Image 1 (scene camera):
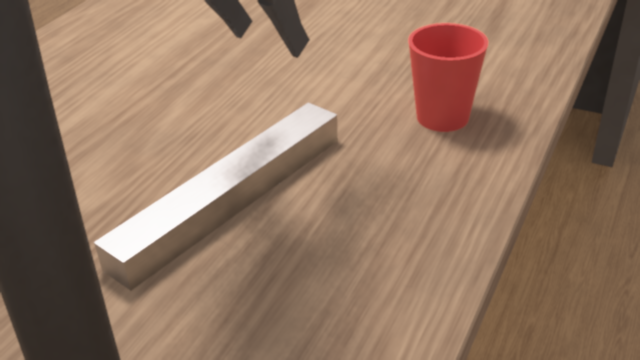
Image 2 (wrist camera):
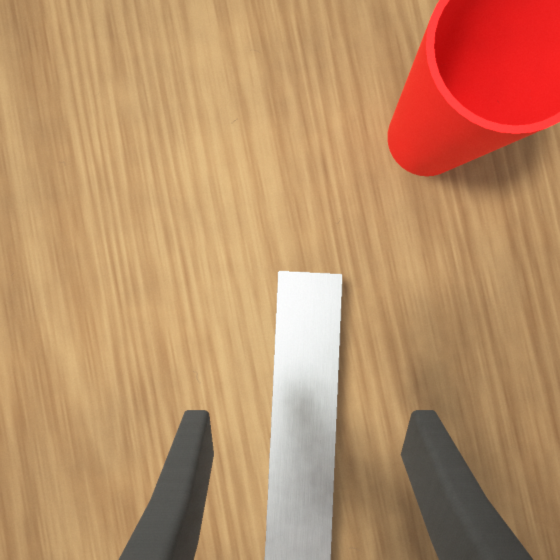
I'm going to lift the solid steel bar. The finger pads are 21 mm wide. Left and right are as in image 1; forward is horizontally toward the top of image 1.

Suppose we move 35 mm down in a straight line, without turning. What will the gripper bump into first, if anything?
Nothing
